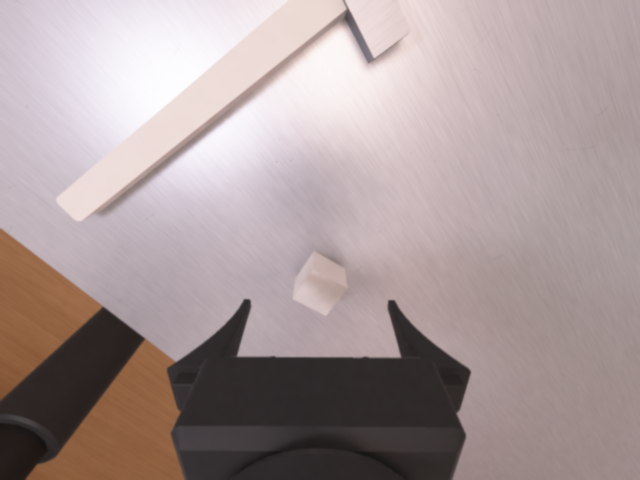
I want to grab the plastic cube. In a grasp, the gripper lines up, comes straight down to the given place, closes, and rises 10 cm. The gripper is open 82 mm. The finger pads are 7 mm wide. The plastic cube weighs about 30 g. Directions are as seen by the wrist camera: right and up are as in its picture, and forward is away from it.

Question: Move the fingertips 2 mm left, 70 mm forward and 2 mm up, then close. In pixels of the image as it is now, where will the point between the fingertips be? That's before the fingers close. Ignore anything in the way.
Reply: [316, 282]

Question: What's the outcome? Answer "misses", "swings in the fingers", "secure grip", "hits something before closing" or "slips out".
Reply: secure grip

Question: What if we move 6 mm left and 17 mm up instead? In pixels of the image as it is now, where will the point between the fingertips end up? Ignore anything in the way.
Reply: [308, 275]

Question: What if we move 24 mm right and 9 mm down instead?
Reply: [358, 318]
